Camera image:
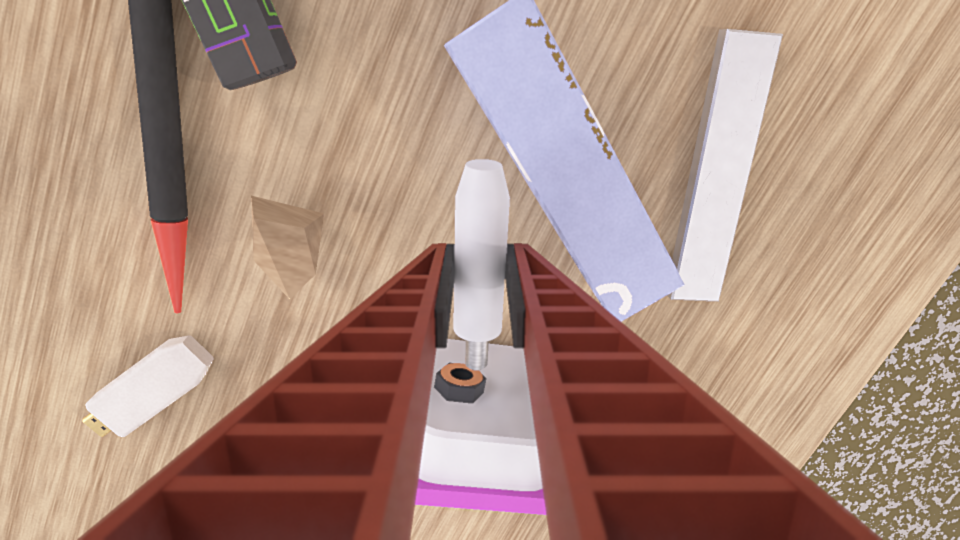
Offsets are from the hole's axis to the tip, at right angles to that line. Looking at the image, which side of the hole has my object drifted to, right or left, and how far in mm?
Right, 3 mm
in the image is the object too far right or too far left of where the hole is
too far right
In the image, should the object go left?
Yes
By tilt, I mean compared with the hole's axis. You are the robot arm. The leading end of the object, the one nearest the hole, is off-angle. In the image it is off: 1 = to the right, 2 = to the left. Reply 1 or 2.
1
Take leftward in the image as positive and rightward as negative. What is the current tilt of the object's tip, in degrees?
-7°
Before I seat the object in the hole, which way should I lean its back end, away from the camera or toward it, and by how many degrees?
Away from the camera, by 9 degrees.
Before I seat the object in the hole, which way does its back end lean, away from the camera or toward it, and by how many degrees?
Toward the camera, by 9 degrees.
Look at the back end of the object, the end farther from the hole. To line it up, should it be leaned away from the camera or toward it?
Away
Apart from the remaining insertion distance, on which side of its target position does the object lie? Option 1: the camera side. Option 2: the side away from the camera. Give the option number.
1
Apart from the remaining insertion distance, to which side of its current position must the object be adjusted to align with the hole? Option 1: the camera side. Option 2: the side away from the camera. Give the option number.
2
